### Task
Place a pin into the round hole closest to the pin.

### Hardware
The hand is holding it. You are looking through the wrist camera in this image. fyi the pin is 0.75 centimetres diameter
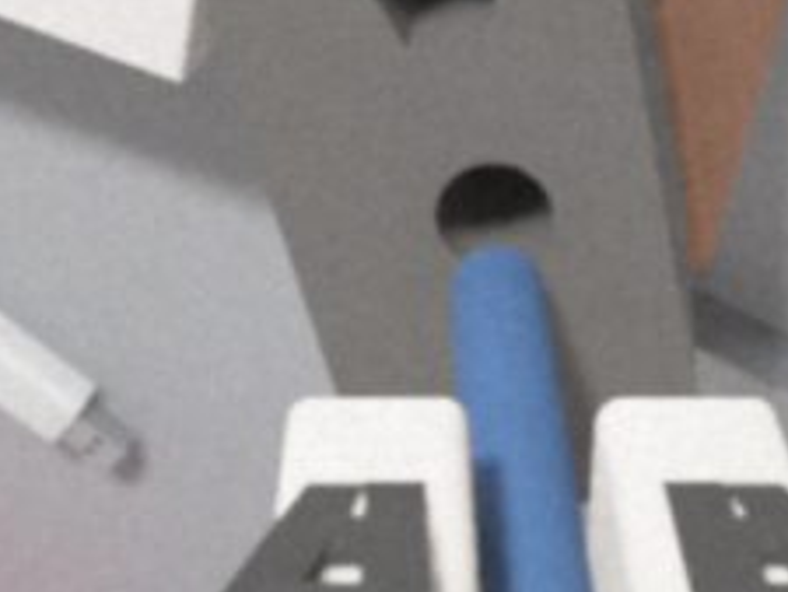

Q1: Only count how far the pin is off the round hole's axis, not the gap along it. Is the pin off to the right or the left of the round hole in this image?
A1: The right
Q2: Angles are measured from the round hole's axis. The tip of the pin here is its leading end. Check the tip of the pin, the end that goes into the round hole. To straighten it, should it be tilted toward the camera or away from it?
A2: Toward the camera
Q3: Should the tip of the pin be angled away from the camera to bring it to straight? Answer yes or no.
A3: no
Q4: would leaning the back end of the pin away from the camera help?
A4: yes
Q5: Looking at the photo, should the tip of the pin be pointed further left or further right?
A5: It should be pointed further right.
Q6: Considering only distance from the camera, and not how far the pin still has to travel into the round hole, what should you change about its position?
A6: Move it closer to the camera
